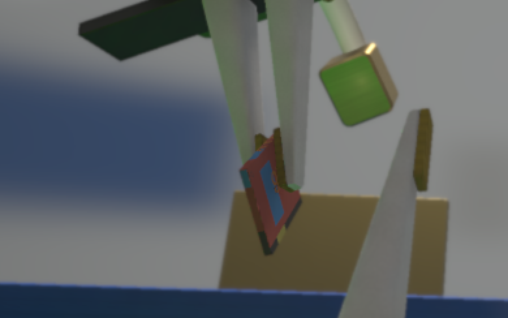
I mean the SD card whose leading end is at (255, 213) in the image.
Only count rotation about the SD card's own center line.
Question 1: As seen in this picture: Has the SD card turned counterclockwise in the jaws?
No
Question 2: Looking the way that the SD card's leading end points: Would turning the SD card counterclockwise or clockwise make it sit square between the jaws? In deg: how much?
8 deg clockwise
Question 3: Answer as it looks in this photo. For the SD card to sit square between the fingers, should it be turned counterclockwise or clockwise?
Counterclockwise
